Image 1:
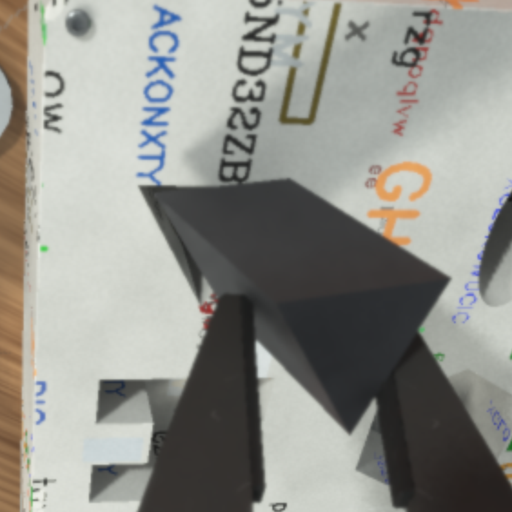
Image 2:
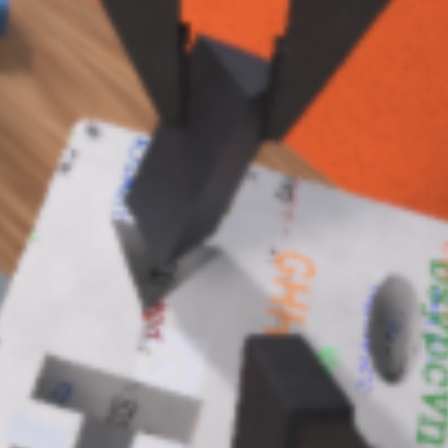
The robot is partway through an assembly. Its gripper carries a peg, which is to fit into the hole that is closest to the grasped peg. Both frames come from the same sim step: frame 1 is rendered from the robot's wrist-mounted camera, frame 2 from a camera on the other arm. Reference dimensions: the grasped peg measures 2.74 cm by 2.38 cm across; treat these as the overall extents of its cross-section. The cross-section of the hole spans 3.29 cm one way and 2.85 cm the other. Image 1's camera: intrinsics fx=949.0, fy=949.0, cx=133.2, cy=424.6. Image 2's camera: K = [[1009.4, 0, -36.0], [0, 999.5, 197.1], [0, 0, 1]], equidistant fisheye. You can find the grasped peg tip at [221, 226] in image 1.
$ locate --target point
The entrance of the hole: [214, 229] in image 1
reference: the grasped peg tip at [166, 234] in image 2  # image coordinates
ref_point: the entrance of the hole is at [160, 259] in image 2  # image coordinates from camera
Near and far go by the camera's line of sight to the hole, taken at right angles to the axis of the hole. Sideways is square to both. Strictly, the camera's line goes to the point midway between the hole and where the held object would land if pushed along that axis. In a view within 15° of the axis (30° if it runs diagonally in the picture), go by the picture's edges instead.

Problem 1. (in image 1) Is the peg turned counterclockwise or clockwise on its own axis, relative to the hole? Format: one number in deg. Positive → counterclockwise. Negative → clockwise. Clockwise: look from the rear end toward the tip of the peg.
4
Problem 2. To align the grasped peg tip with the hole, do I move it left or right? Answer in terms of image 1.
Left
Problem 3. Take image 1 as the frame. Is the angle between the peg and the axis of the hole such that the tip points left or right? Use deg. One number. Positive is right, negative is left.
-13
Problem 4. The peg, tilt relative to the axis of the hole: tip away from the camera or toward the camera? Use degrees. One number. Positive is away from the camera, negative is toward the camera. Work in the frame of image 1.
9
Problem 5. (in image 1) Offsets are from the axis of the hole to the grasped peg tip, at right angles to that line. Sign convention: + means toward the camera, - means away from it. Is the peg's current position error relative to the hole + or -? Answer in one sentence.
The error is +.
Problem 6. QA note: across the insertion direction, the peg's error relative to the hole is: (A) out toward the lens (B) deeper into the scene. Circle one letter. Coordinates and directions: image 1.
A
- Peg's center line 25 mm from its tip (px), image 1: [275, 270]
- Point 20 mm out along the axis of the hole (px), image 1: [234, 287]
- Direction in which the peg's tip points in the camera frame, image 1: [-0.29, -0.48, 0.83]
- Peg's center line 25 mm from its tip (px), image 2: [202, 162]
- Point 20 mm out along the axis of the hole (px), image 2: [174, 212]
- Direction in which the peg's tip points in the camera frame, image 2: [-0.25, 0.75, 0.61]
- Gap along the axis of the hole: 5.6 mm
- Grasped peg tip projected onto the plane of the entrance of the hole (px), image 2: [162, 247]
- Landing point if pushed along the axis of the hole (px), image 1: [216, 211]
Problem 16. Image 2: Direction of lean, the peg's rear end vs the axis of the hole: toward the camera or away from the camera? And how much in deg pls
Away, 14°
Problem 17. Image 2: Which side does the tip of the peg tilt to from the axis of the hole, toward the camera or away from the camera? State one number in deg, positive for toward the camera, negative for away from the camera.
14
